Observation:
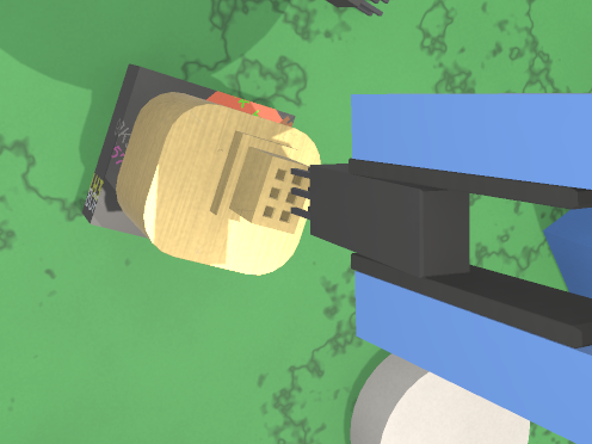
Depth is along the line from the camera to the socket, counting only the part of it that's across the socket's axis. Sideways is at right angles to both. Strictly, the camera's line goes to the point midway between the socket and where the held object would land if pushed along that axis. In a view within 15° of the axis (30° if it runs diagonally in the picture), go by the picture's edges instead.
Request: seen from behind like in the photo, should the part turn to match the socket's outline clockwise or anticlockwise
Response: clockwise
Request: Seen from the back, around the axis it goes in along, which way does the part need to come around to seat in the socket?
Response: Clockwise
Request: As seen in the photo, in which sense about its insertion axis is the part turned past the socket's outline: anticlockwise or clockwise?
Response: anticlockwise
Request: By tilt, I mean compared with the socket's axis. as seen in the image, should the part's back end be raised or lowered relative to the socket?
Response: it should be lowered.
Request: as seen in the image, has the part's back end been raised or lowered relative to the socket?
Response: it's been raised.
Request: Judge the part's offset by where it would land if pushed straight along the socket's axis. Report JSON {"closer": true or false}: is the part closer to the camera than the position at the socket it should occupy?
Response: {"closer": false}
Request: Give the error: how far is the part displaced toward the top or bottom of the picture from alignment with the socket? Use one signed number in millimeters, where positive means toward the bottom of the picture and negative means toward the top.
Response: -2 mm
